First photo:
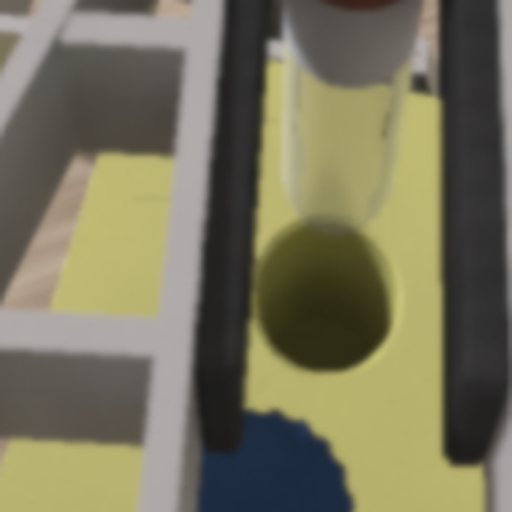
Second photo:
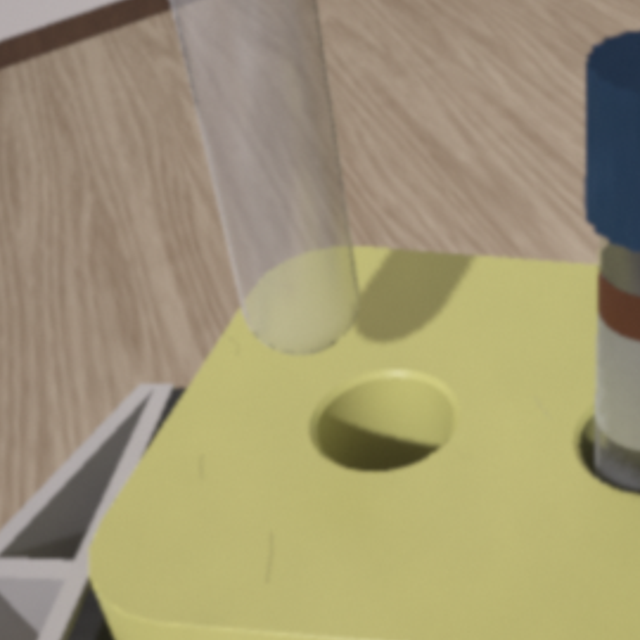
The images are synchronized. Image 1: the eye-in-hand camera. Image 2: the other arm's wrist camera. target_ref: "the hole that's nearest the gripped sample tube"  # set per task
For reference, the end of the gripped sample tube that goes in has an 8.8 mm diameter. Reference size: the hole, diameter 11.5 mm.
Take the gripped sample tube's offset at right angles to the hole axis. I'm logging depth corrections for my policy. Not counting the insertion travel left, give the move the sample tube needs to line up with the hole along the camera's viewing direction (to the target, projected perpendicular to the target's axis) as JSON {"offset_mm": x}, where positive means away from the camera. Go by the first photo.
{"offset_mm": -5.2}
